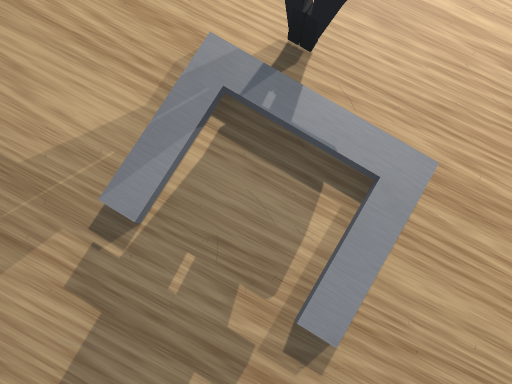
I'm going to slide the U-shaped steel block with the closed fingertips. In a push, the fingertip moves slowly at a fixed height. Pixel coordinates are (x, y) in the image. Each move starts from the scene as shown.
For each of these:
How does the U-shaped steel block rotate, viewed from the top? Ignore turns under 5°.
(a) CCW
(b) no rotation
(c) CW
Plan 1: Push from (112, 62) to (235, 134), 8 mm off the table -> b
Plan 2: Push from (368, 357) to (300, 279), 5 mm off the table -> c
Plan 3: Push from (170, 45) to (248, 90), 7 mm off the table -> c
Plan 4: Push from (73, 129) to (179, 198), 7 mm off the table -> a
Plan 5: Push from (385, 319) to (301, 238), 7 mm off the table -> c
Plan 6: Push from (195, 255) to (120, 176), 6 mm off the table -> c
